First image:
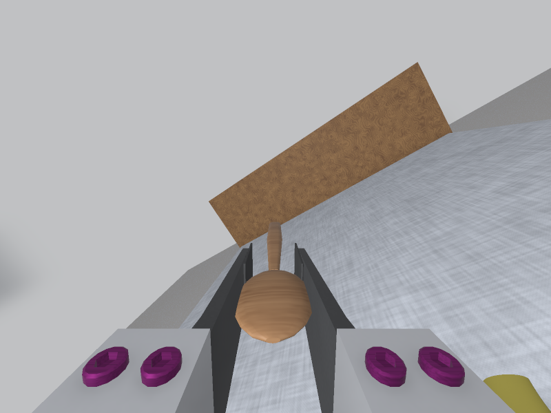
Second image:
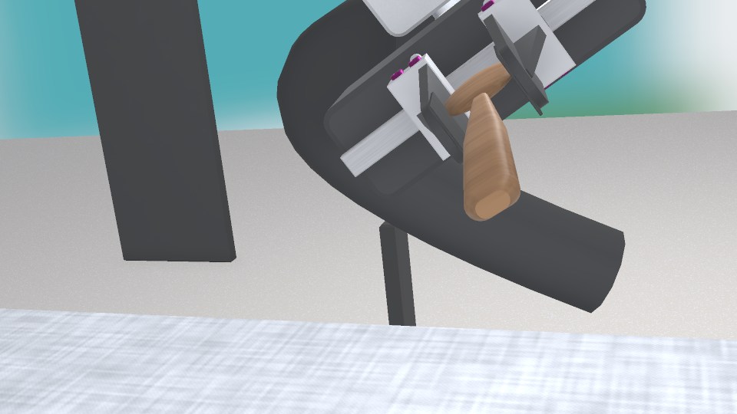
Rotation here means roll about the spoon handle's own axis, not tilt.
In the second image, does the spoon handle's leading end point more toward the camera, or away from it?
Toward
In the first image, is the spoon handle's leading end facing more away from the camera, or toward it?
Away
